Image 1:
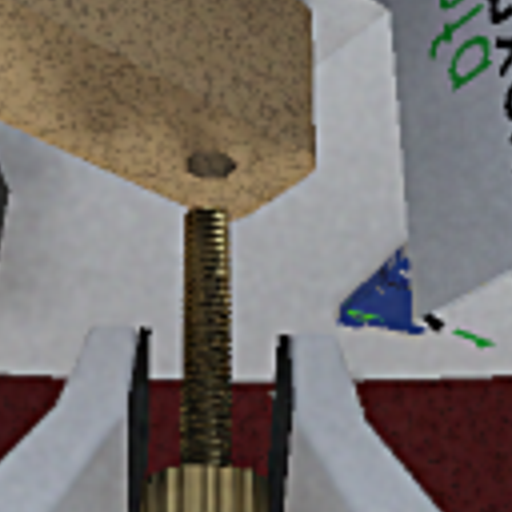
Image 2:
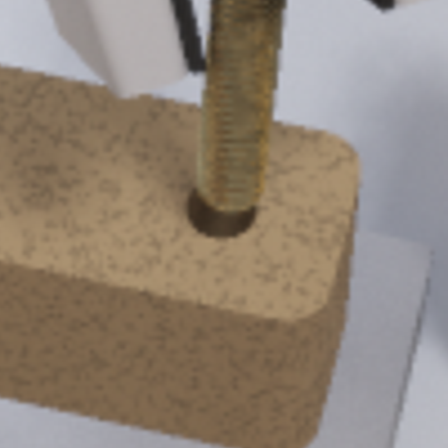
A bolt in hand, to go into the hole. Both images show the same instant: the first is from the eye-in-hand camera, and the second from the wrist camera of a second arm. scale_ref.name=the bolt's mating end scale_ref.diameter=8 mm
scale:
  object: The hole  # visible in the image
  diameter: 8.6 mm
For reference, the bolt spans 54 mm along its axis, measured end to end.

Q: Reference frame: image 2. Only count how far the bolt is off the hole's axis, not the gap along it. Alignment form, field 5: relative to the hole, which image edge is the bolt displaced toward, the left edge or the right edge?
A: Right edge
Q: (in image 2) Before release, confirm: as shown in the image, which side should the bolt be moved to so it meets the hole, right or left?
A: Left
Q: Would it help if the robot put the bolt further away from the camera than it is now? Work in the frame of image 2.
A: Yes
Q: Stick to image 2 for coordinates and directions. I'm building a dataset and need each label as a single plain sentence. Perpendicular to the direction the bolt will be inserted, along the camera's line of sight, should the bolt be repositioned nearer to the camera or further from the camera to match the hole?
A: It should be repositioned further from the camera.
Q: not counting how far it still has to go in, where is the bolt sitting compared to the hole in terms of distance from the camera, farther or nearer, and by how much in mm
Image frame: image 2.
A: nearer, 2.4 mm
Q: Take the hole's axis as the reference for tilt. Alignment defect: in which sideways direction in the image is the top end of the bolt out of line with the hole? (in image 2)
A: Right
